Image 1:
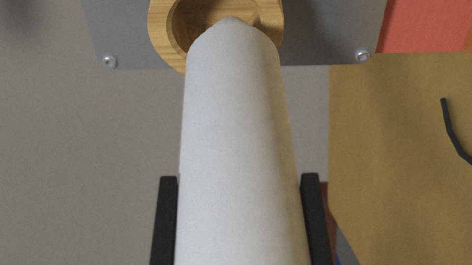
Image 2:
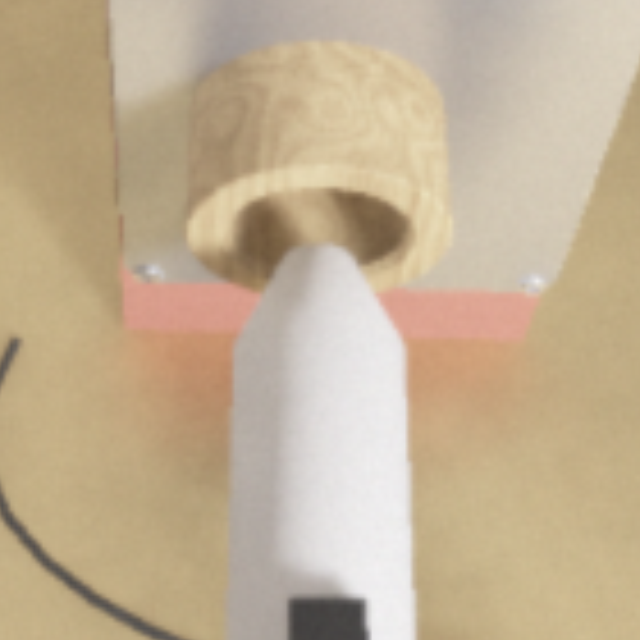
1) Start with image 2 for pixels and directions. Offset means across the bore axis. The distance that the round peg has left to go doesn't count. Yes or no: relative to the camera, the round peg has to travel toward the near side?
Yes
